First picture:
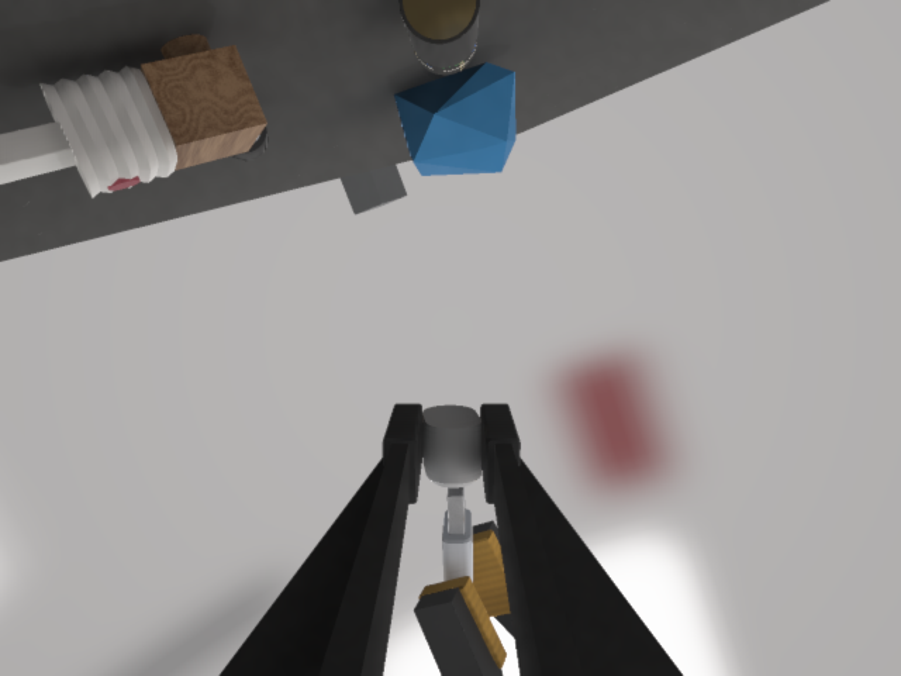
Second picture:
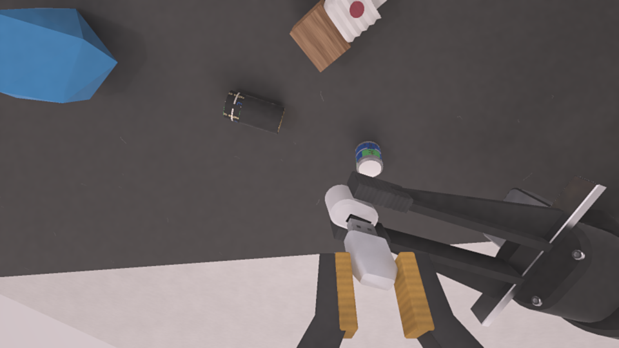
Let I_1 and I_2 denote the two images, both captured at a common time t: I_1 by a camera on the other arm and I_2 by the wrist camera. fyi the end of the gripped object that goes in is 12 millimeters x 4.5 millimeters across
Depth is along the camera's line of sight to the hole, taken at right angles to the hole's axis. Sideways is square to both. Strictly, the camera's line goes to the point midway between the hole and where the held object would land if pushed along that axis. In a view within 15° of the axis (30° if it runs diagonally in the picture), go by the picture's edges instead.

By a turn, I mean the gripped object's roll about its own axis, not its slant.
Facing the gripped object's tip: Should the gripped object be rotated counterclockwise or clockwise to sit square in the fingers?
clockwise
